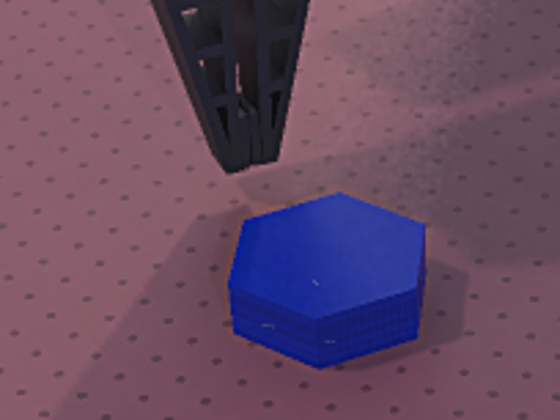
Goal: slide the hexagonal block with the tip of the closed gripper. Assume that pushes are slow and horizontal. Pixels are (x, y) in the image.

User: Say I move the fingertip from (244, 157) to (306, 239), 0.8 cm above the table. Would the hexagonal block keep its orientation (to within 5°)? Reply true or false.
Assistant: true
